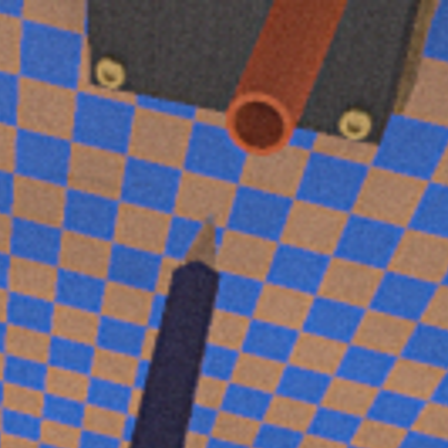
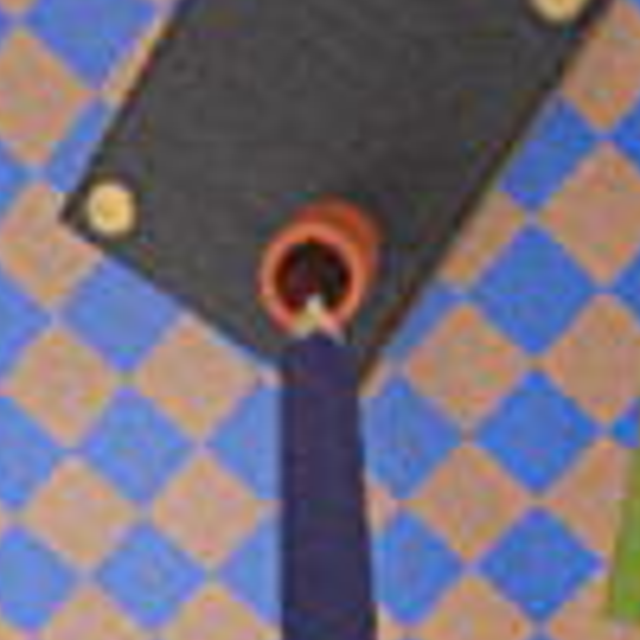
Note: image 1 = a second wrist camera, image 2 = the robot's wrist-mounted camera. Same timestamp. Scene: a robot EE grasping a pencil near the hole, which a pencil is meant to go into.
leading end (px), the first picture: (211, 215)
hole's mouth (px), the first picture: (258, 125)
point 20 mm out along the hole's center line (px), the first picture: (220, 216)
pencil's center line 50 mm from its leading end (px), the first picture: (162, 427)
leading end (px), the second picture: (314, 301)
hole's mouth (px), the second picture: (312, 279)
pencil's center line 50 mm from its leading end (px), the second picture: (323, 519)
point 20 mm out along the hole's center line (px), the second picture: (297, 299)
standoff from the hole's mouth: 21.8 mm
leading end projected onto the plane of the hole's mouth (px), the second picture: (328, 279)
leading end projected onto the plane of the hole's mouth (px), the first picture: (253, 115)

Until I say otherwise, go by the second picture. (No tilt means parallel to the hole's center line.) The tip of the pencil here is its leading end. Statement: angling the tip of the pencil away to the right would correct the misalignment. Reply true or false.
true

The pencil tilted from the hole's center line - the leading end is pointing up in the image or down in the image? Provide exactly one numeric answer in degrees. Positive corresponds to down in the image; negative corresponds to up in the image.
-15

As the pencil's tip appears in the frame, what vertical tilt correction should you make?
Tip tilted down
